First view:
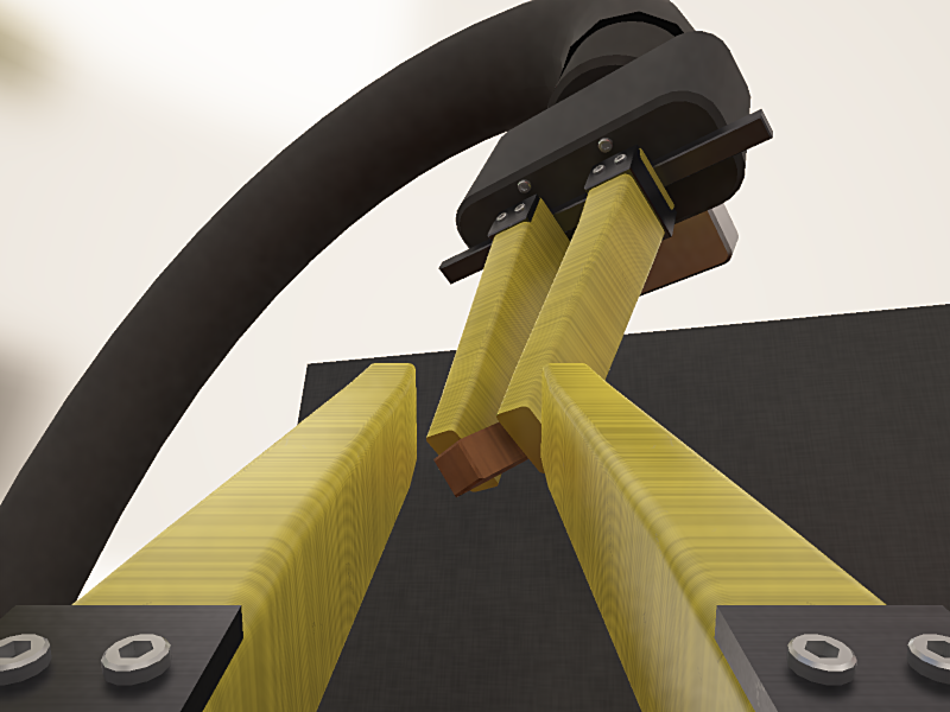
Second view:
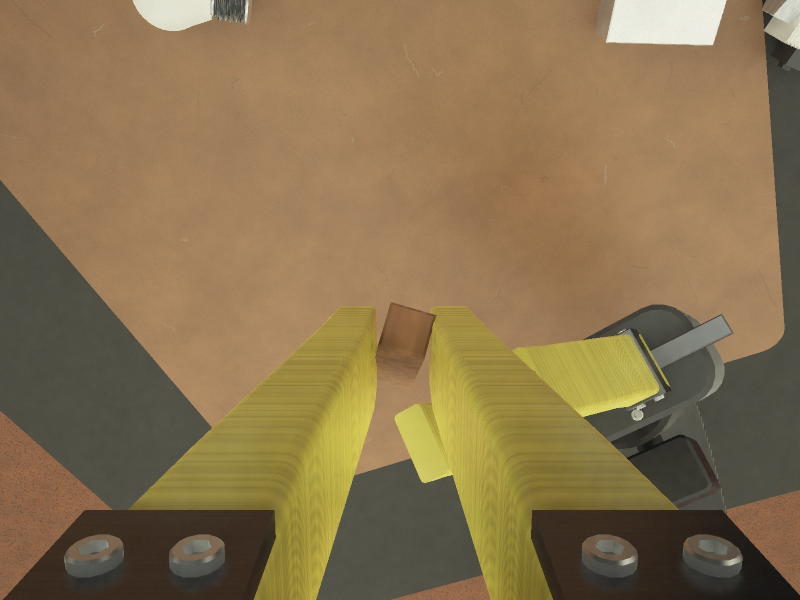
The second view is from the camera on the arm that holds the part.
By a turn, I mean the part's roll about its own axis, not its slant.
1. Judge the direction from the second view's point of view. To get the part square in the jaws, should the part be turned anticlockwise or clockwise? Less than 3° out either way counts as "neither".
anticlockwise
